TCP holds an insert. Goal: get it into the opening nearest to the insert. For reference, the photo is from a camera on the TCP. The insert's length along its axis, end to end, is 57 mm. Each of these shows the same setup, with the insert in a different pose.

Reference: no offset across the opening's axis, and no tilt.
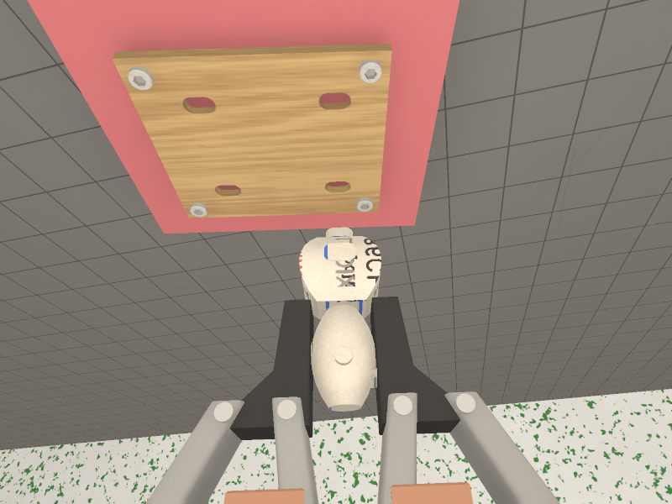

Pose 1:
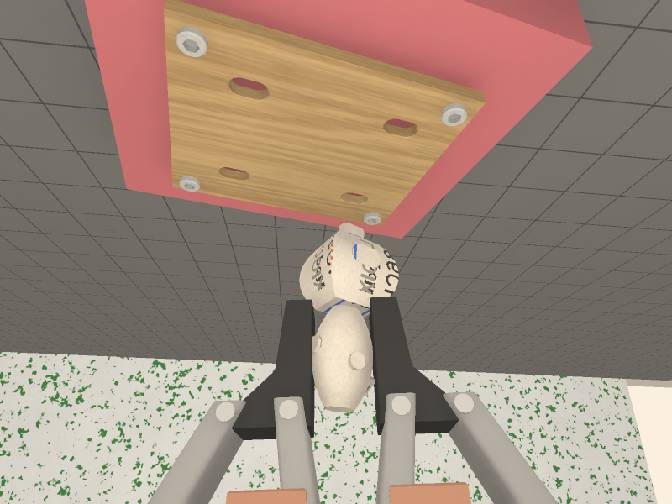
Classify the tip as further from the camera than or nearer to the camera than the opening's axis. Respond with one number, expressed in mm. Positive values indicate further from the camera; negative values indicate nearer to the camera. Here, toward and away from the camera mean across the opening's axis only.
2.5
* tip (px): (351, 229)

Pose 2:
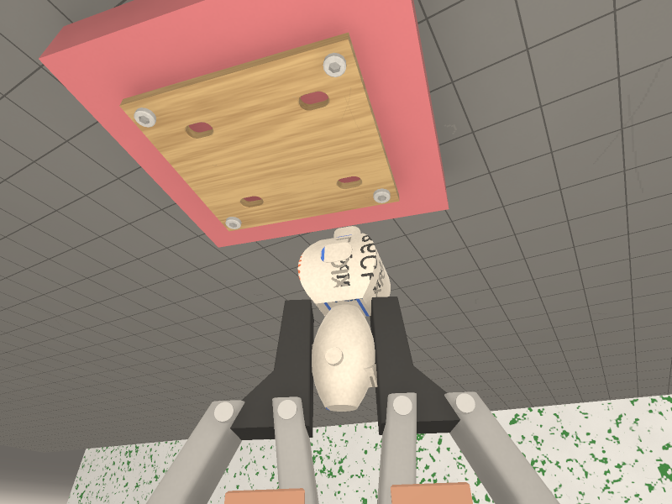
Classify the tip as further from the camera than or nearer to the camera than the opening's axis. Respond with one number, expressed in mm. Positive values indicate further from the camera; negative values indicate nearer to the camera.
0.0
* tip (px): (347, 231)

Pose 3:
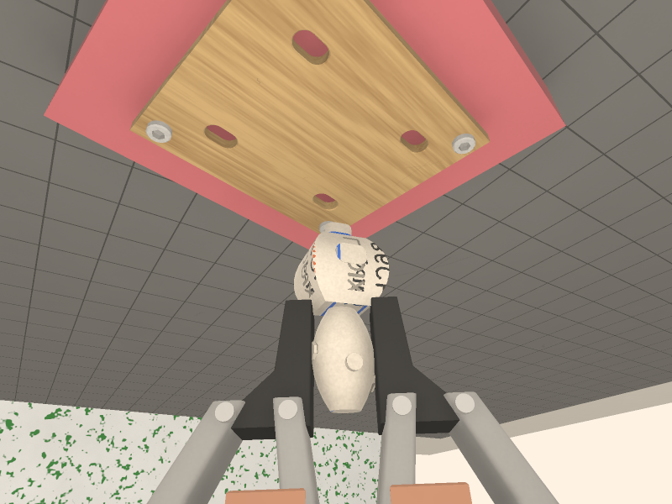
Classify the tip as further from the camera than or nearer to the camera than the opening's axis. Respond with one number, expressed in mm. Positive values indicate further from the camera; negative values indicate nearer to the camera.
3.9
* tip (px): (337, 227)

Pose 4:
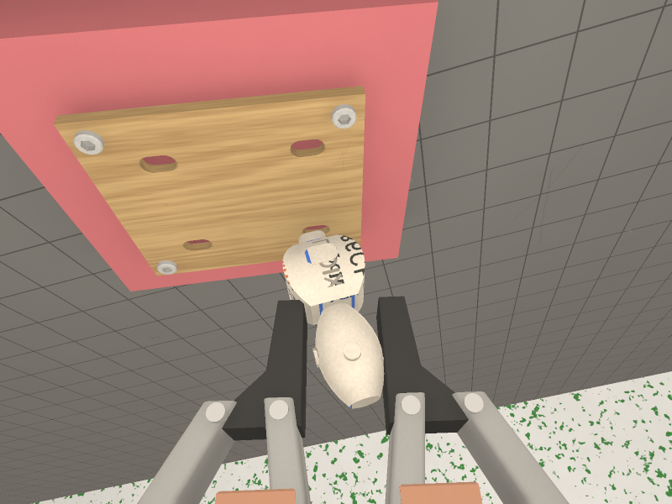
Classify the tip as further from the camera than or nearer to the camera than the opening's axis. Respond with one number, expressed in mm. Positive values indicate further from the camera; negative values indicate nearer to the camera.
-0.8
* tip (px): (311, 236)

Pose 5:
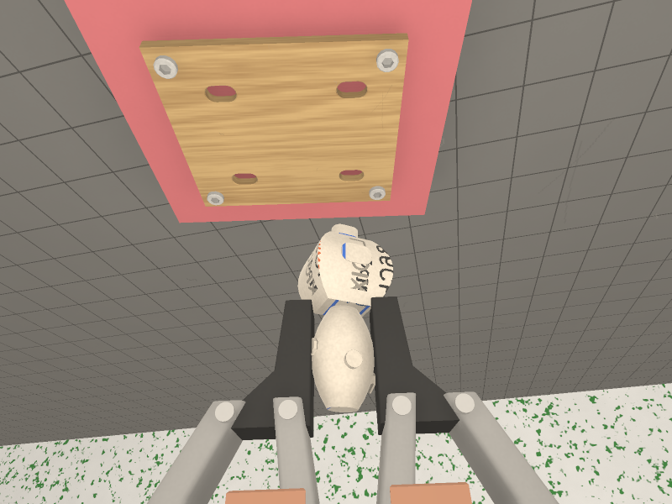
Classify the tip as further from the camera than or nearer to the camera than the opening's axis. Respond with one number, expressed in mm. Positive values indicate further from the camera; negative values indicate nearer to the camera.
-2.3
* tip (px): (344, 229)

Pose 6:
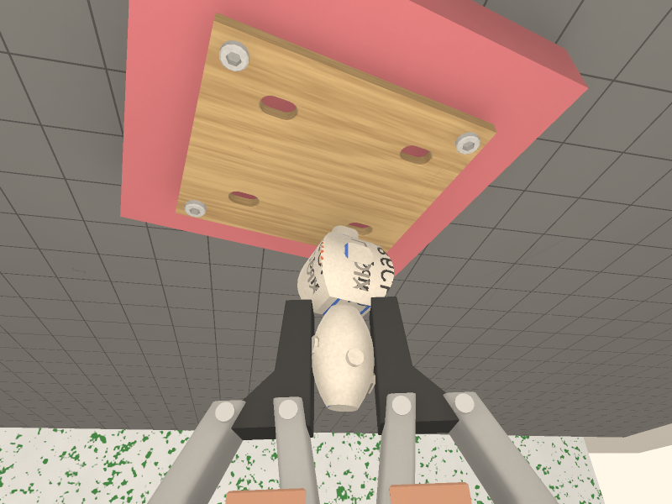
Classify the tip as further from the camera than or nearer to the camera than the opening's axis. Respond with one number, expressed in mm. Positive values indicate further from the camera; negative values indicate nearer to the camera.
-2.2
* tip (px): (345, 231)

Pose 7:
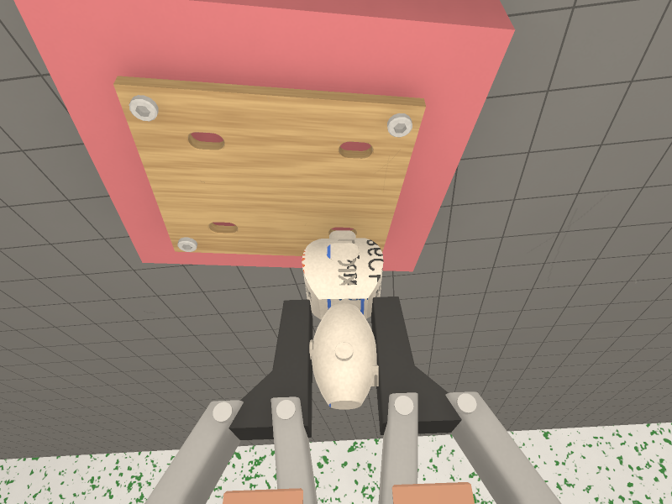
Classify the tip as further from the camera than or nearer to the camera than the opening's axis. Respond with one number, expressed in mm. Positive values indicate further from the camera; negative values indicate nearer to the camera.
0.0
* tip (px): (342, 235)
